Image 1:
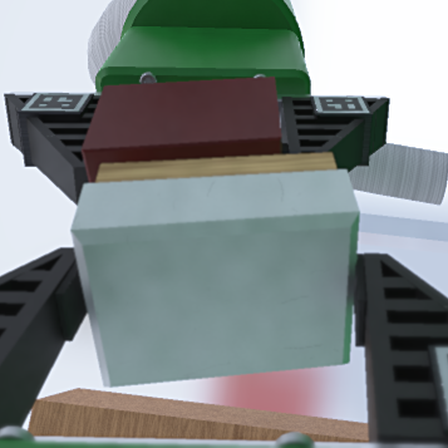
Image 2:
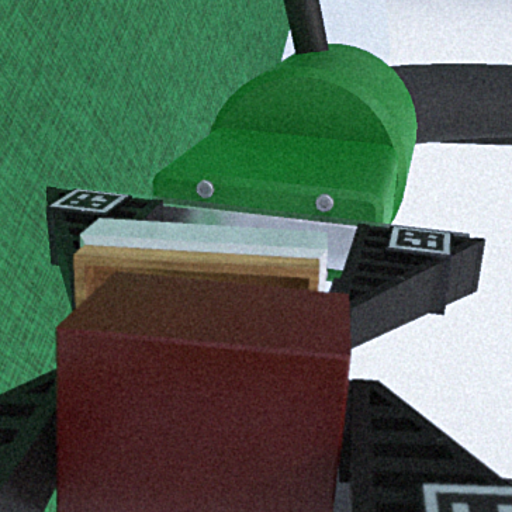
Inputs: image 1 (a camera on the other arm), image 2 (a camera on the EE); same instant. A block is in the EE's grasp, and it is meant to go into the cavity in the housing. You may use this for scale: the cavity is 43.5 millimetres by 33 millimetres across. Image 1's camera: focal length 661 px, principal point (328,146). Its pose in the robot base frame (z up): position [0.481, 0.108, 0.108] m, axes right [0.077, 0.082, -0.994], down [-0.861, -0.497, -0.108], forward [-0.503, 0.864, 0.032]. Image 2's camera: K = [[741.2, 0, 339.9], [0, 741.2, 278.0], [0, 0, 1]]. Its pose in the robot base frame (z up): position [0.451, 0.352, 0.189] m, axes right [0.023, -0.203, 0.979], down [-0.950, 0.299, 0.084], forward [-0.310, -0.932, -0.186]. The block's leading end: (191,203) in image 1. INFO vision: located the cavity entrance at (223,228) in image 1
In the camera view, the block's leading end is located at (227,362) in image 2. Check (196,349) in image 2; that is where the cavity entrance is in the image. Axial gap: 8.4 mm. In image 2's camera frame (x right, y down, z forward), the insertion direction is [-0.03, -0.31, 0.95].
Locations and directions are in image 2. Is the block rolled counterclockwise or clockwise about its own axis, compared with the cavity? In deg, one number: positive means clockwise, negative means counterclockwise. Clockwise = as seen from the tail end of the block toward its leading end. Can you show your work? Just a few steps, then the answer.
Across its leading end, its midline runs from (117,352) to (336,373)
Matched to the cavity, that would run from (117,355) to (337,369)
So it's rolled about 2° clockwise
Answer: 2
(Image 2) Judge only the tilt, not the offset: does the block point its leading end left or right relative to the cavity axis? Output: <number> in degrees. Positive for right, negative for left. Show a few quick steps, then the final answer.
Leading end at (227,362)
30 mm back along its center line: (199,439)
If it were straight, that would be at (204,445)
The difference has a component of 6.6 px left
At about 6.63 px/mm, that's 6.6 / 6.63 = 1.0 mm
Its tail end leans asin(1.0 / 30) = 2° that way, so its leading end points right
Answer: 2
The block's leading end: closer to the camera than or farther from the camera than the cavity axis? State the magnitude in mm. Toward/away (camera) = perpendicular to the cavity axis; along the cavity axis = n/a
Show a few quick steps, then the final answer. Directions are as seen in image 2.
Image 2: leading end at (227,362), cavity at (196,349)
Image 1: leading end at (191,203), cavity at (223,228)
Let g be the gap along the axis, d the offset away from image 2's camera, and s the offset to the right in image 2
s ≈ 6.5 mm
In image 2 it looks 0.3 mm out along the axis: 0.43 g + 0.9 d - 0.05 s = 0.3
In image 1 it looks 6.0 mm out along the axis: 0.61 g - 0.75 d - 0.24 s = 6.0
Solving: g = 8.3 mm, d = -3.3 mm
Answer: Closer, 3.3 mm
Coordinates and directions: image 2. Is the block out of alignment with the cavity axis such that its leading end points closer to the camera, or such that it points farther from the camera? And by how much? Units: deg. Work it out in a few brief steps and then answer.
If it were straight, the block would be seen about 25° from end-on
It's seen about 24° from end-on
Its tail end leans 25 - 24 = 1° closer to the camera, so its leading end points farther from the camera
Answer: Farther, 1°
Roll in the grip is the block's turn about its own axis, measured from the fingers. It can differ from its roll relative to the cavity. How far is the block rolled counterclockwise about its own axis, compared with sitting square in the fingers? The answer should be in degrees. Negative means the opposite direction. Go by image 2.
-4
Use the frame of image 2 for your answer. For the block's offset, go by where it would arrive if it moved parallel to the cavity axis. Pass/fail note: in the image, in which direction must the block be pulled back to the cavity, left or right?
Left
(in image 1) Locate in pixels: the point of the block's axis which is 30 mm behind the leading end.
(197,135)
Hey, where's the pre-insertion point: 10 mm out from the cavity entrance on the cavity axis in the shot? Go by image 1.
(223,202)
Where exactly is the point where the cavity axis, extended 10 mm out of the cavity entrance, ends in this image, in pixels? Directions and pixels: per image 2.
(188,370)
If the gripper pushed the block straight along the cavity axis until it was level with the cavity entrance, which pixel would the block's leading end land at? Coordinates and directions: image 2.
(232,345)
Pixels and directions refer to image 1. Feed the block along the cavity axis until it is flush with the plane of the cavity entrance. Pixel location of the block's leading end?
(190,226)
